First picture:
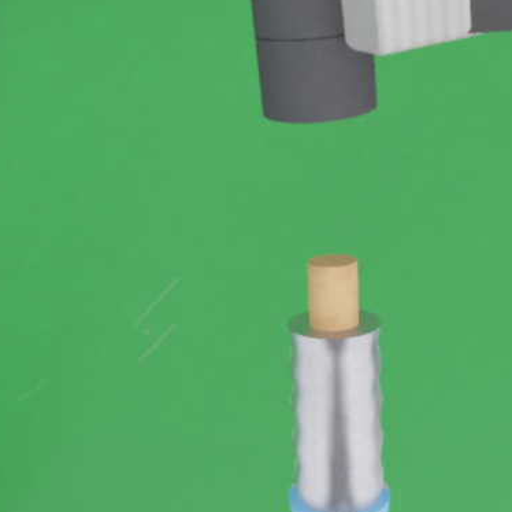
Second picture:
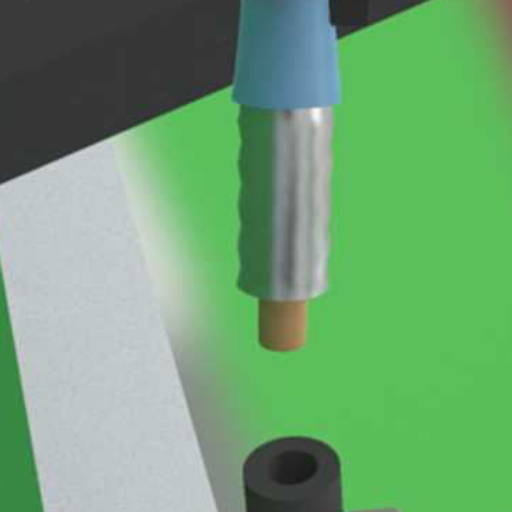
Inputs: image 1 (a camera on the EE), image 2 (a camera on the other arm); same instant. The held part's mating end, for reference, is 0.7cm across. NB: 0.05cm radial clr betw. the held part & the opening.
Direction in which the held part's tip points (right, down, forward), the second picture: [-0.02, 0.98, 0.22]
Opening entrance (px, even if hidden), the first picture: [320, 108]
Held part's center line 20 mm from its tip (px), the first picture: [336, 393]
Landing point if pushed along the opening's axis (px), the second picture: [291, 466]
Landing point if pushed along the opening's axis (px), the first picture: [319, 108]
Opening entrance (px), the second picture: [291, 466]
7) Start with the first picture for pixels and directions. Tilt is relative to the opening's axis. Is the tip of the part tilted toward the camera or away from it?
away
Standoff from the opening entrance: 21.7 mm
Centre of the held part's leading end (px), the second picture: [281, 342]
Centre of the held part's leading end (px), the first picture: [332, 260]
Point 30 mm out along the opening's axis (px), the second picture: [277, 291]
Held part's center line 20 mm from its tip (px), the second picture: [284, 210]
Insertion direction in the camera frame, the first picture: [-0.08, -0.94, -0.34]
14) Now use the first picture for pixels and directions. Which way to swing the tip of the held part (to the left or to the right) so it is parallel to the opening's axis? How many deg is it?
3° left
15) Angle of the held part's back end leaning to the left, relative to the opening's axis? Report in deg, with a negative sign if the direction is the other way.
3
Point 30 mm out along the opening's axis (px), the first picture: [337, 314]
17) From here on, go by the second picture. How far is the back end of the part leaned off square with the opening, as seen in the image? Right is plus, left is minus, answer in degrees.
5°
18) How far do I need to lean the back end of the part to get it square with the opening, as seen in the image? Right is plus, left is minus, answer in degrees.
-5°
